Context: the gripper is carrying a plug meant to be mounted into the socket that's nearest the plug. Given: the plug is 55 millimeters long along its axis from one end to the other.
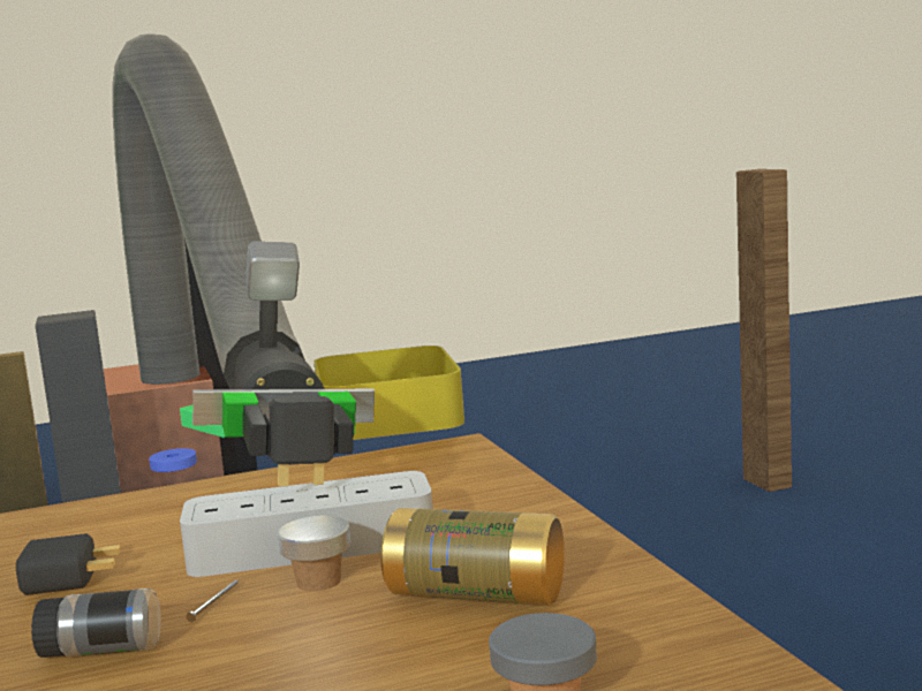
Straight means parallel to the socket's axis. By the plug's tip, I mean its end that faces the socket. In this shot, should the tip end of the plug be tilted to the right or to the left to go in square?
It should be tilted to the right.

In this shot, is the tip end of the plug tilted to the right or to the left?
It's tilted to the left.

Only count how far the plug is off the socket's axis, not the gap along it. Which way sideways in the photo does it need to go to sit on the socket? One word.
right

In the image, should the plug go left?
No

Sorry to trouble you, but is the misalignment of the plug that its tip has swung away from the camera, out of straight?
No

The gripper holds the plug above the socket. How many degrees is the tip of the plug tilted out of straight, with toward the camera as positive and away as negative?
+3°

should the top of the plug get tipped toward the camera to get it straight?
yes
